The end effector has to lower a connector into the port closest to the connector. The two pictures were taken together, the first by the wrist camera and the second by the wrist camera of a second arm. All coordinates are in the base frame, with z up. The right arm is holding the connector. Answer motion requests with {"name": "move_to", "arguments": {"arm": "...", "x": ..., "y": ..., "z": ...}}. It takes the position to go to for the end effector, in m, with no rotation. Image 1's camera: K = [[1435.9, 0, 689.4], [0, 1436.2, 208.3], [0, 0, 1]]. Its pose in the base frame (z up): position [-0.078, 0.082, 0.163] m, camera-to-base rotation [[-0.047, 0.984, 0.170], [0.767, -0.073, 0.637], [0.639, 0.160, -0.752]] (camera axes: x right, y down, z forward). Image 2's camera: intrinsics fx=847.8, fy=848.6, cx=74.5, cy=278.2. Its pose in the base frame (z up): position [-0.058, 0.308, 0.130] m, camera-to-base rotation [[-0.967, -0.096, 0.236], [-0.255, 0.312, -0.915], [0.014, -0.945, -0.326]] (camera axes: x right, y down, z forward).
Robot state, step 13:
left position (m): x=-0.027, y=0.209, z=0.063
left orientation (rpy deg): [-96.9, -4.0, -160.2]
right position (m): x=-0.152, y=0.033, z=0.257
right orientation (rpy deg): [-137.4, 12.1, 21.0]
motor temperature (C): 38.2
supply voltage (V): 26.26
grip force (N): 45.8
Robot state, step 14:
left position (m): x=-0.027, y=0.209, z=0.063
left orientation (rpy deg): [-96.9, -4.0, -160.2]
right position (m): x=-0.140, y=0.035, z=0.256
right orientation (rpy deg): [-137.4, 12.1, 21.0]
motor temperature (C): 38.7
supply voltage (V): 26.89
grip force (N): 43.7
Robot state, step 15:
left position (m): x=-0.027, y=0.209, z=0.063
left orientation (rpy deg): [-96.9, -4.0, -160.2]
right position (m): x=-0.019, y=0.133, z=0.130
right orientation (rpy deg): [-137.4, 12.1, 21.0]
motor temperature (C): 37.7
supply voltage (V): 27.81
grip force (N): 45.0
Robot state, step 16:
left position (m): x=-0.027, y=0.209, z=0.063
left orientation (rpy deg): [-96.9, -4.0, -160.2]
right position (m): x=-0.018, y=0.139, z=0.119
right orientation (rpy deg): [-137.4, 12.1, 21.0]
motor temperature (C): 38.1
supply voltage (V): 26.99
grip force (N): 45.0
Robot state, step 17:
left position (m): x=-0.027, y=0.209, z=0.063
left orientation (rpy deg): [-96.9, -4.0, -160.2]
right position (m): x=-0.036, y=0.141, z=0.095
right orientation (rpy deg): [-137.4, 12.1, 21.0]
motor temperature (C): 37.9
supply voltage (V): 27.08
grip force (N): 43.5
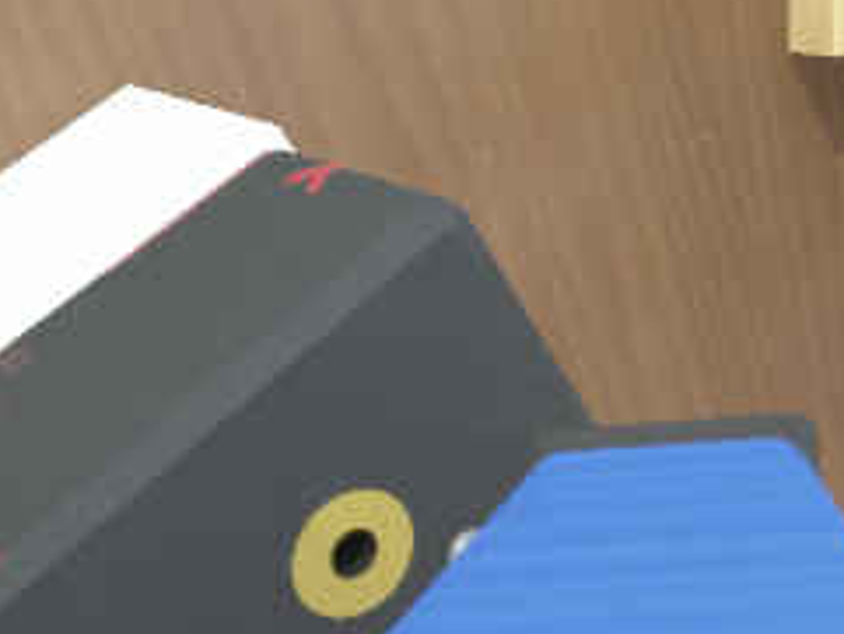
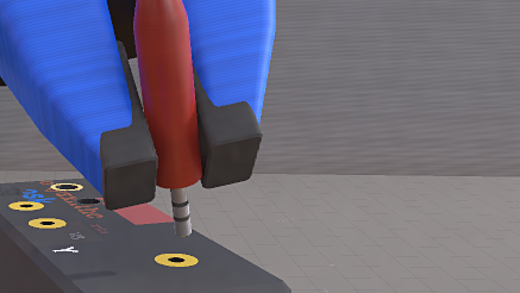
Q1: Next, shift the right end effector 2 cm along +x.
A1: {"name": "move_to", "arguments": {"arm": "right", "x": -0.016, "y": 0.141, "z": 0.095}}
